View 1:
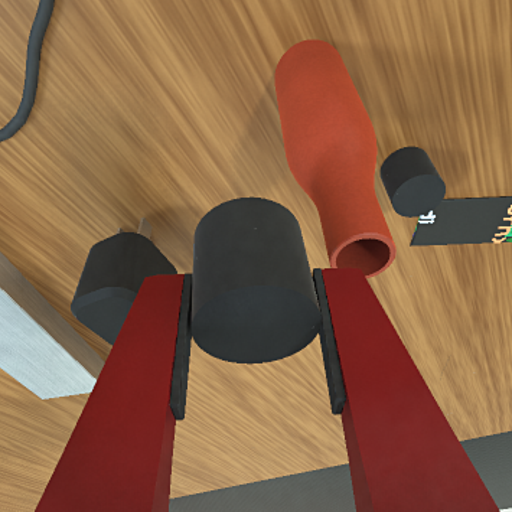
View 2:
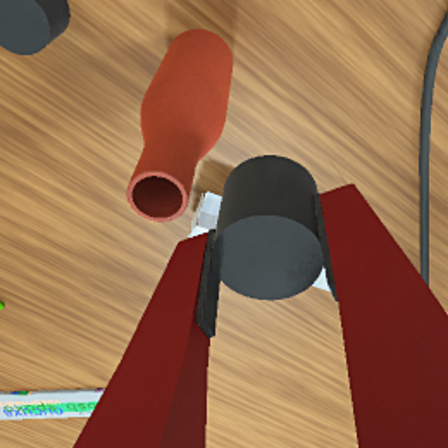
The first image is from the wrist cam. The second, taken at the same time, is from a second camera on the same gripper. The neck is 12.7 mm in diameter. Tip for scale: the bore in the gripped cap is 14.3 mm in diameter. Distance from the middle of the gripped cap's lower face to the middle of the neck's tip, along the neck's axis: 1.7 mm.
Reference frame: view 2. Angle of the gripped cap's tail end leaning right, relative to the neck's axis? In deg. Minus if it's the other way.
-2
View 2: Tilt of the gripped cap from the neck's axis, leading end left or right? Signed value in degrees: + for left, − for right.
-2
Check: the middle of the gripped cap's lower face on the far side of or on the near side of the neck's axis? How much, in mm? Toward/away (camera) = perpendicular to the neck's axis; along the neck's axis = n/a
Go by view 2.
5.6 mm to the near side
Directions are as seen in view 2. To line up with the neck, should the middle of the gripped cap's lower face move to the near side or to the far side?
far side
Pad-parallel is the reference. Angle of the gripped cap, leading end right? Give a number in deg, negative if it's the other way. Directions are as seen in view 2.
3
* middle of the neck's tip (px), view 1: (362, 258)
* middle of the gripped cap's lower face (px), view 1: (247, 240)
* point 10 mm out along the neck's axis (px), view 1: (374, 298)
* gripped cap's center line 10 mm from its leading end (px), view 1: (251, 281)
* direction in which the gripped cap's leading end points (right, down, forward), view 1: [-0.07, -0.74, 0.67]
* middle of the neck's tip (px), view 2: (157, 197)
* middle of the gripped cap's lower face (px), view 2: (270, 195)
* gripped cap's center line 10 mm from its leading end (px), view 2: (268, 226)
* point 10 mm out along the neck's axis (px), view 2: (148, 226)
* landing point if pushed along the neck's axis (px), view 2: (270, 191)
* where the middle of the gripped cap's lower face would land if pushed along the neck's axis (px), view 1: (247, 234)
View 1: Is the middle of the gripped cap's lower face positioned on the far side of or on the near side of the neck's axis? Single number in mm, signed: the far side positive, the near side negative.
-11.5
